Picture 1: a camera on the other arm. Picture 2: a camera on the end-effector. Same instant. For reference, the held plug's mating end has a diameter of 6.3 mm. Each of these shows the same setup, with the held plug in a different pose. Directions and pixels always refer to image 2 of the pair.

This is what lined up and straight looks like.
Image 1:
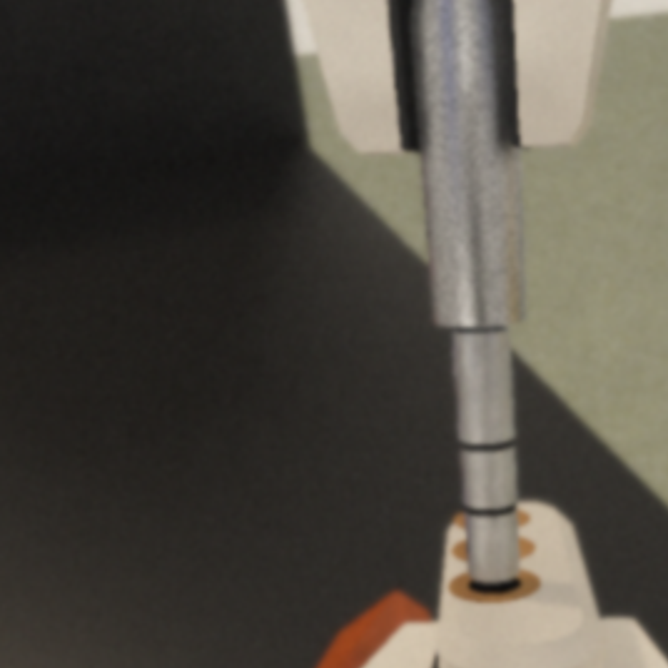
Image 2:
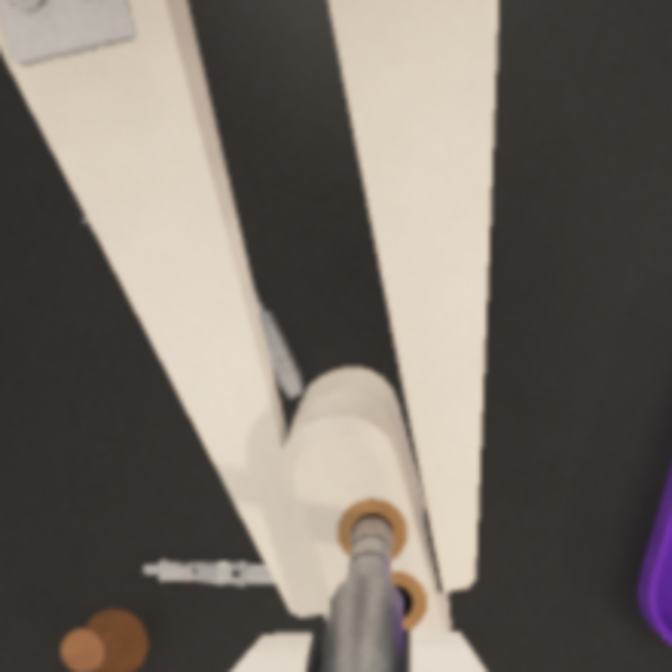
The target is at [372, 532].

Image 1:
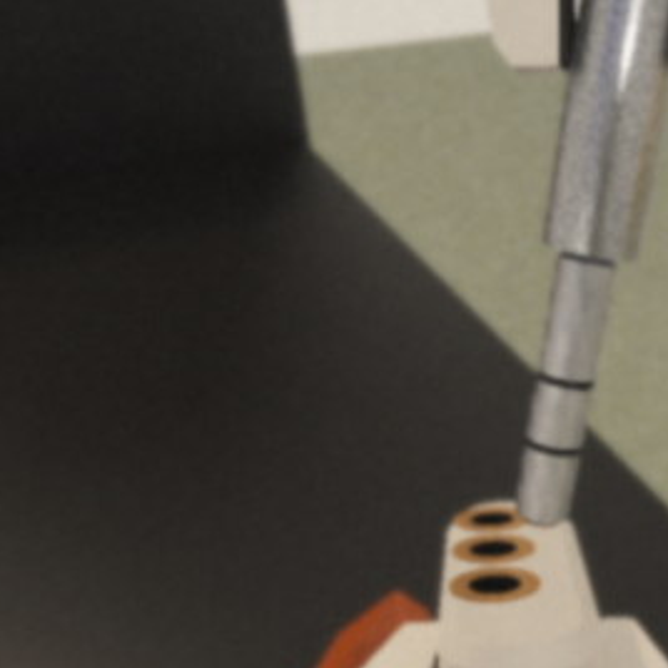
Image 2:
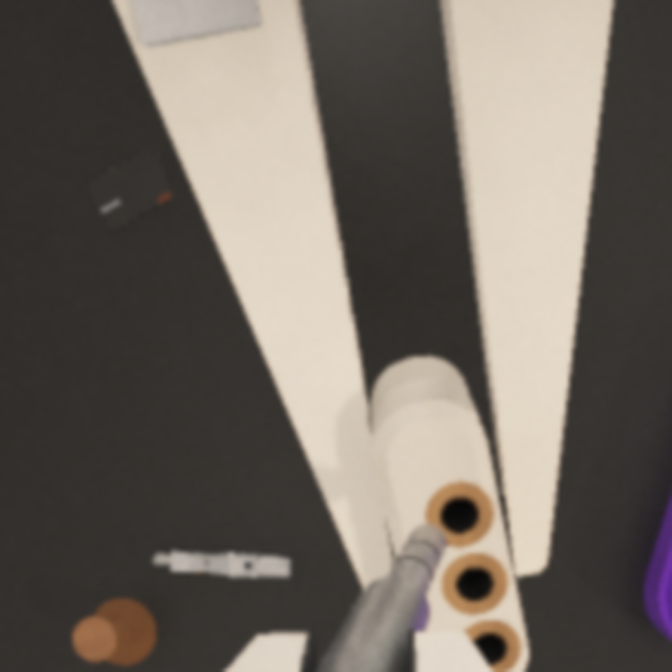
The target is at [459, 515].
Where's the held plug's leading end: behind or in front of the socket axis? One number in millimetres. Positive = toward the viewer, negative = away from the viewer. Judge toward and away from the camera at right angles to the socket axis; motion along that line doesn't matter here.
-0.6
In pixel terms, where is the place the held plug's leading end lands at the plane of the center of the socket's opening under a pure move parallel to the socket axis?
[426, 525]

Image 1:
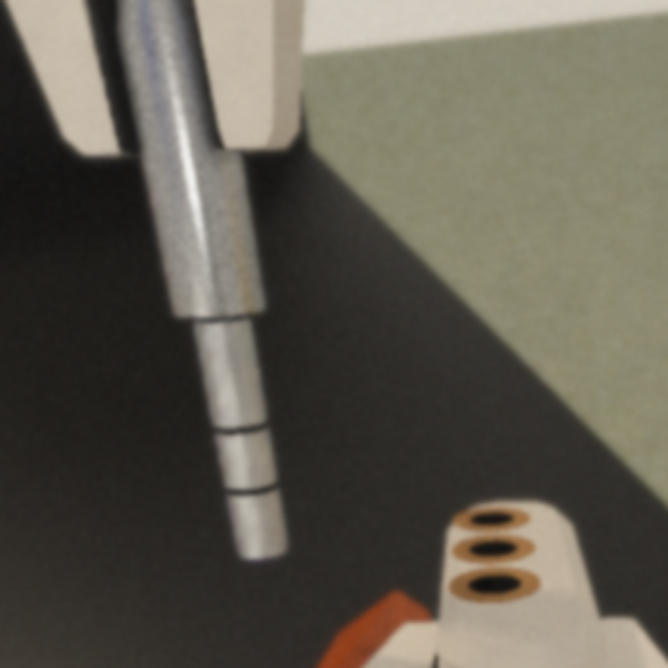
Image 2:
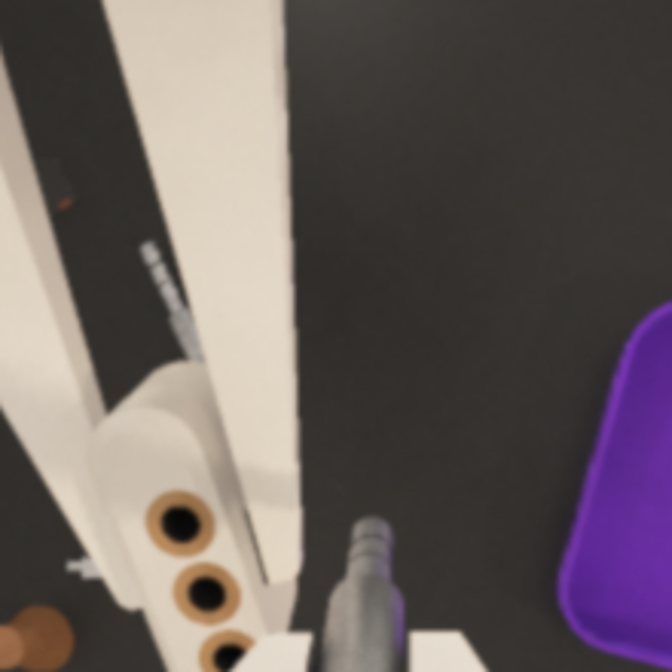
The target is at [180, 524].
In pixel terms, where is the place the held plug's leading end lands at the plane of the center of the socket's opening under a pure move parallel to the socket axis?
[372, 530]

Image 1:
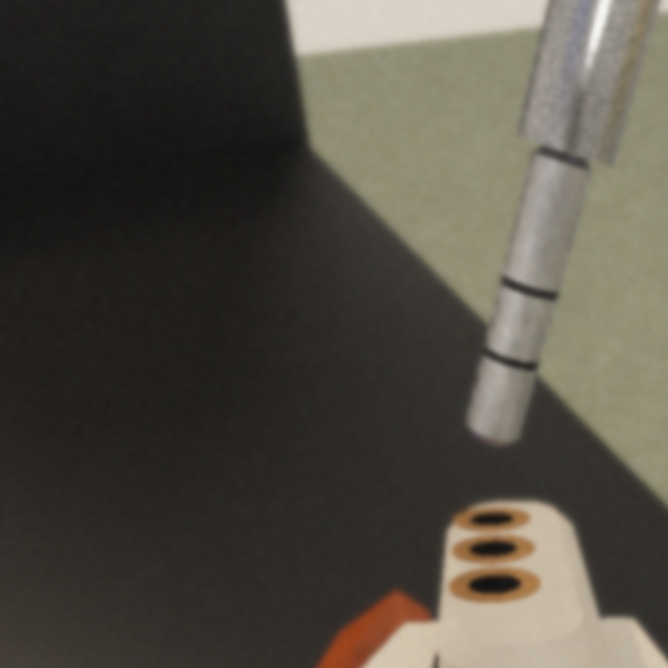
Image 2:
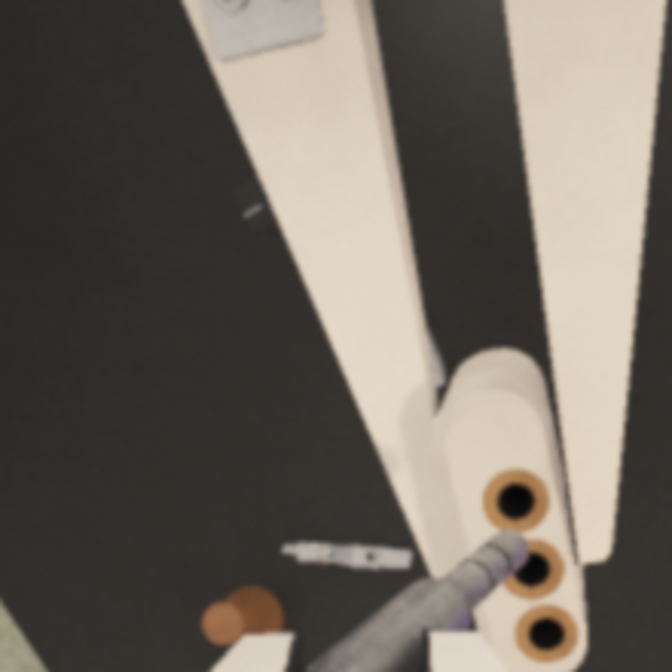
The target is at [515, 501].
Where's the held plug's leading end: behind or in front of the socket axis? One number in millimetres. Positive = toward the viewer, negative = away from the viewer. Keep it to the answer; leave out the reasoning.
-1.8
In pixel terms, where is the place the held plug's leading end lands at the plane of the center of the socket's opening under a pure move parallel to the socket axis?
[515, 511]

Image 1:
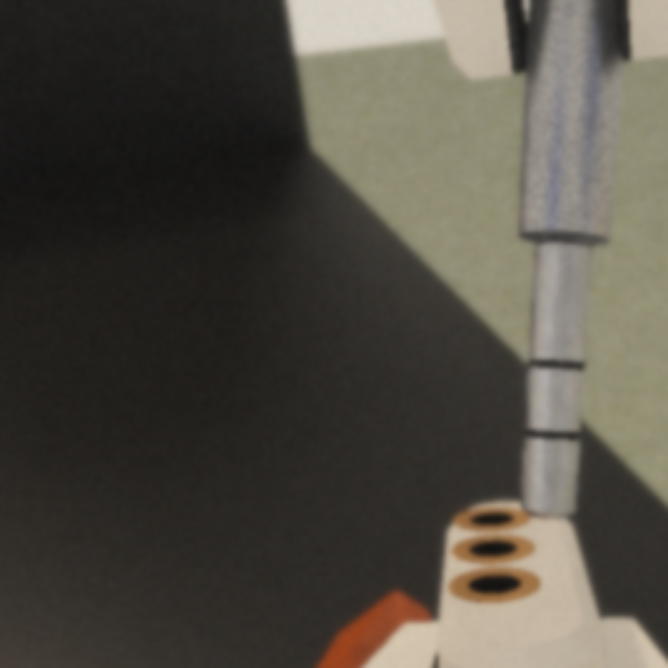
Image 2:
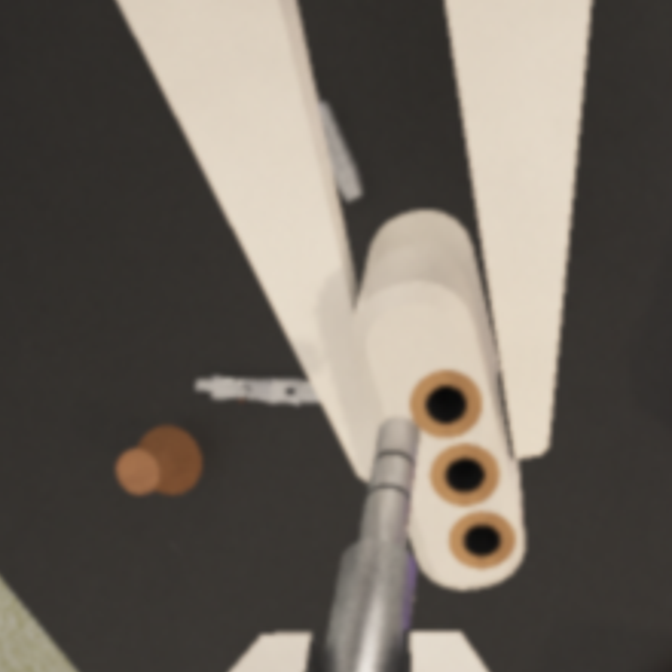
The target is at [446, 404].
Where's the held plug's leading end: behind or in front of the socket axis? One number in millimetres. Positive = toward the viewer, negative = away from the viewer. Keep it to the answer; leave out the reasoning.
-0.6
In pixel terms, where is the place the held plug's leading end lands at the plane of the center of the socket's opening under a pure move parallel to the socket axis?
[402, 405]

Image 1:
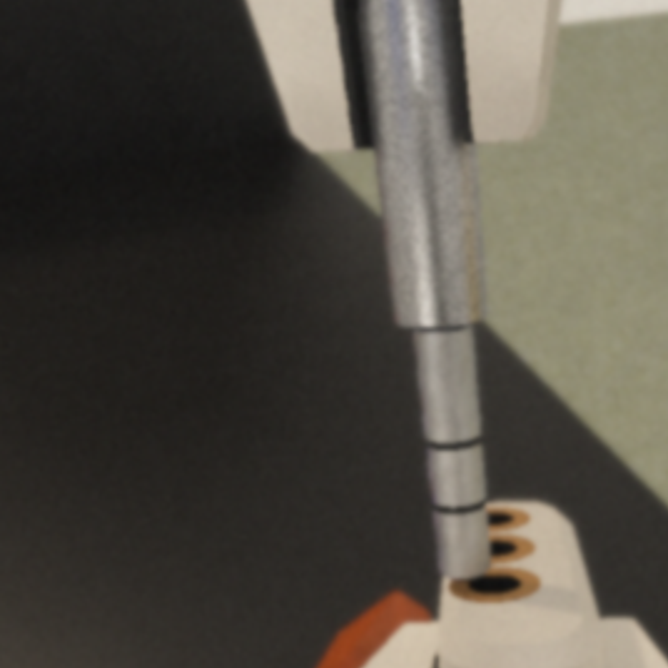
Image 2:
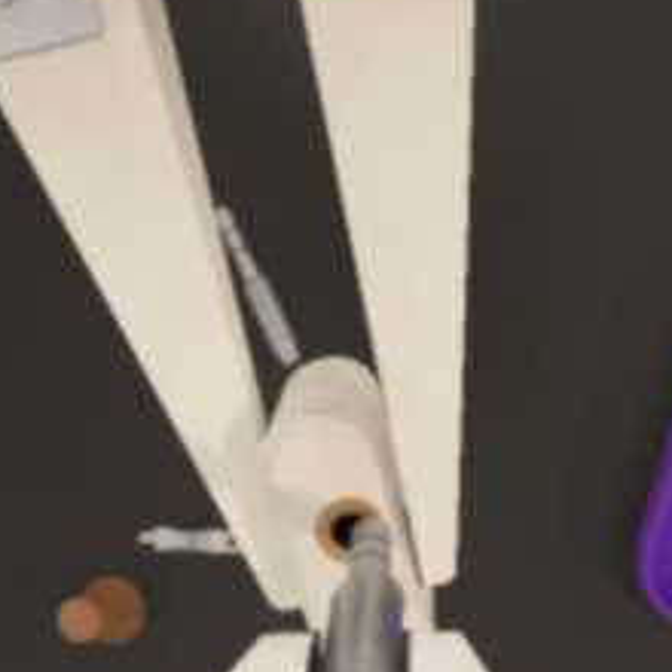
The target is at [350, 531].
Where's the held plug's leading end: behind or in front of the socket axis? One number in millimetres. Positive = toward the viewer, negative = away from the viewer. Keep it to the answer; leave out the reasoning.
0.4
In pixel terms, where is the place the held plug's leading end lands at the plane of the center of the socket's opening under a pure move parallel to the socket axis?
[372, 531]
